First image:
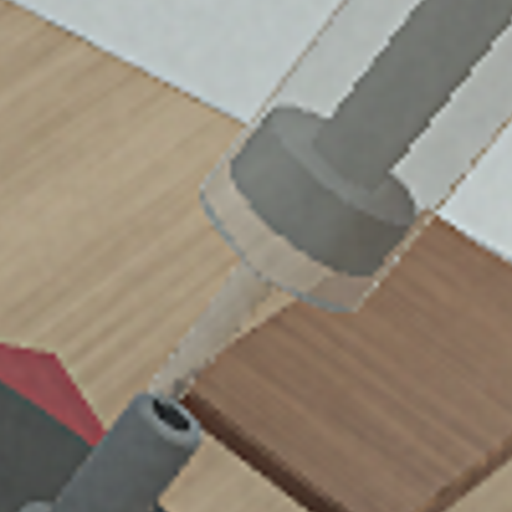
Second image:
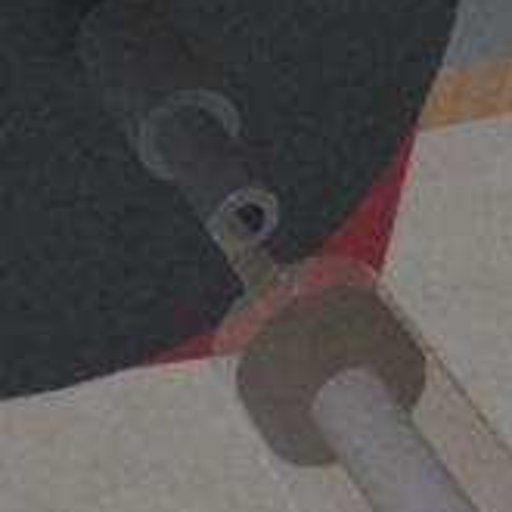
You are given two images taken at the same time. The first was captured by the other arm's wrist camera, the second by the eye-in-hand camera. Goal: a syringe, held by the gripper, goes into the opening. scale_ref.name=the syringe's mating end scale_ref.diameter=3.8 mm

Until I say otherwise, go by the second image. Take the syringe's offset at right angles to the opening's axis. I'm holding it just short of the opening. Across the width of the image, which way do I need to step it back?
To the right.
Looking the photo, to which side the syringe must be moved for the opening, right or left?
Right
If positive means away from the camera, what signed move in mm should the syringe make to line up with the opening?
+1.8 mm
